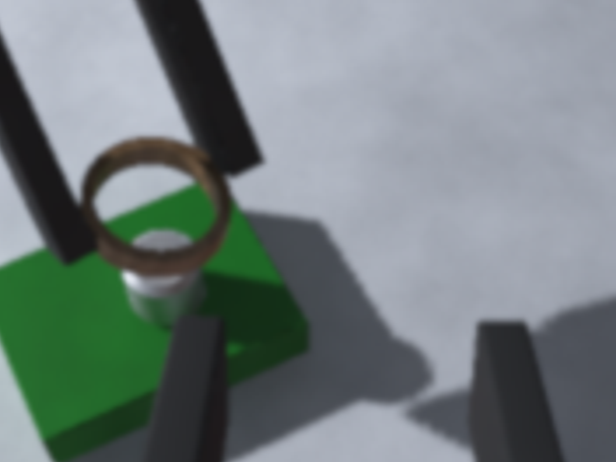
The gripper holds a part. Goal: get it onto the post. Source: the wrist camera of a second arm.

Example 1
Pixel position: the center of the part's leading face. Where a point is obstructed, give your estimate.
(154, 214)

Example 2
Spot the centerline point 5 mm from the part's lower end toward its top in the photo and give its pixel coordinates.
(156, 202)

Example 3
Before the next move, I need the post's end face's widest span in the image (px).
62

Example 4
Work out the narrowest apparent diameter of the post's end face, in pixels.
53

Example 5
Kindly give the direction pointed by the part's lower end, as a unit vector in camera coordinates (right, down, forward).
[-0.21, 0.56, 0.80]

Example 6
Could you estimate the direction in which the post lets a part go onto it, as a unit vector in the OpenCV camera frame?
[-0.02, 0.55, 0.84]

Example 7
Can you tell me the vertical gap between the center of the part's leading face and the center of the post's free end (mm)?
18.1

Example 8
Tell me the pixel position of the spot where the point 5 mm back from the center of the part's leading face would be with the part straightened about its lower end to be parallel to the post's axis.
(151, 202)

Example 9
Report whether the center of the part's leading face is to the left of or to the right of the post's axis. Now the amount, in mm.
0.5 mm right

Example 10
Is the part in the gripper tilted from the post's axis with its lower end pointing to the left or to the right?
Left
